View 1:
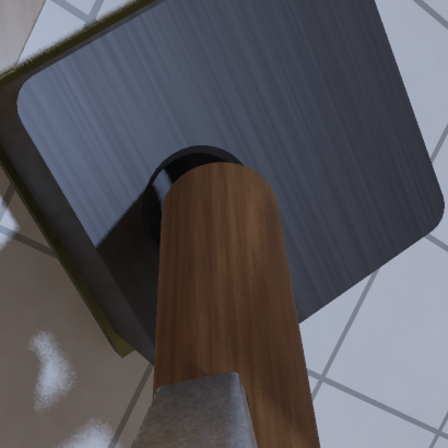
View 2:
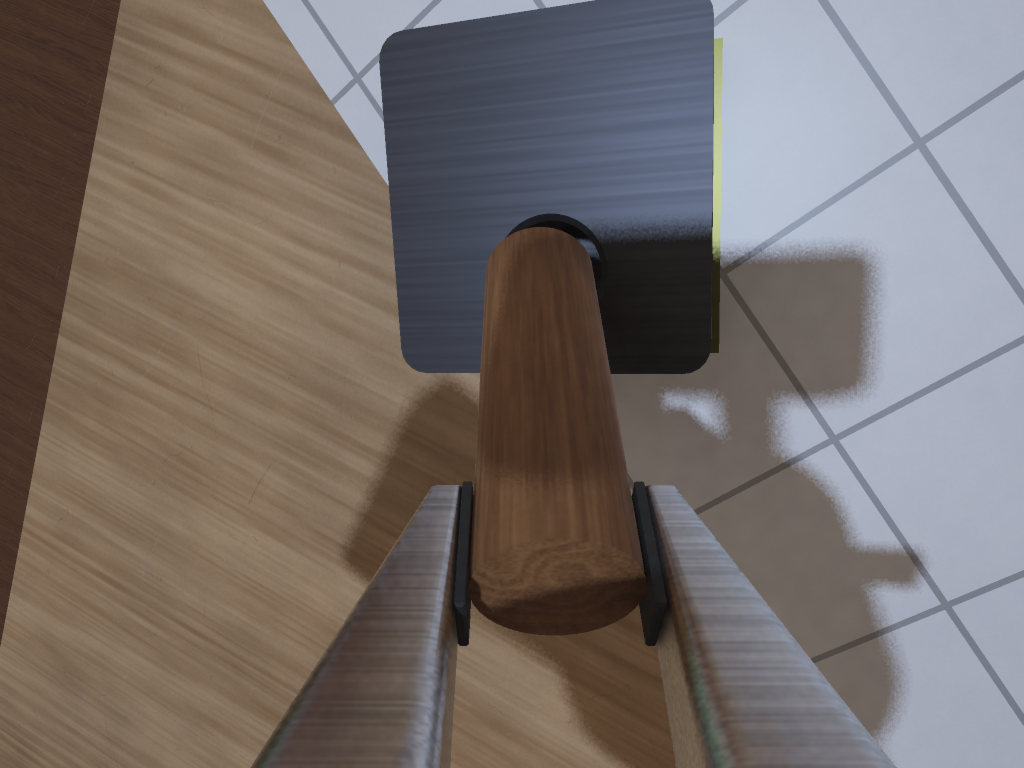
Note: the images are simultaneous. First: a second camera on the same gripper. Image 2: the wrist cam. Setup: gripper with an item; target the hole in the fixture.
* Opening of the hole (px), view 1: (201, 210)
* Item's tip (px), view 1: (220, 214)
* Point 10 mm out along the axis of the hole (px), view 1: (224, 215)
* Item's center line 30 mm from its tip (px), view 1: (226, 327)
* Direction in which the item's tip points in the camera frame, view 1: [0.00, -0.66, 0.75]
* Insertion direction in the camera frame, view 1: [-0.37, -0.24, 0.90]
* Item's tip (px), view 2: (539, 275)
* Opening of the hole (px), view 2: (549, 272)
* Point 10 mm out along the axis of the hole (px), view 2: (537, 274)
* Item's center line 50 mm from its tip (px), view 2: (550, 474)
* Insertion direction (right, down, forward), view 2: [0.28, -0.19, 0.94]
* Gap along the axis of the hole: 8.5 mm
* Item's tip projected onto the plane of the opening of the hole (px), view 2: (549, 273)
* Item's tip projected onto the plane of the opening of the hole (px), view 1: (200, 210)

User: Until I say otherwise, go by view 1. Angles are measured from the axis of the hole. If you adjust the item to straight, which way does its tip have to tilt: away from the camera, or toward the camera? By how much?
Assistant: Toward the camera, 15 degrees

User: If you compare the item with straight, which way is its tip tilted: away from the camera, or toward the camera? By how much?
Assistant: Away from the camera, 15 degrees

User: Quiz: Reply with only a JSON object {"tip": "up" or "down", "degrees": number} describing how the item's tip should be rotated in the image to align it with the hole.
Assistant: {"tip": "down", "degrees": 31}

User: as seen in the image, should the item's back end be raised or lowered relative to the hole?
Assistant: it should be raised.
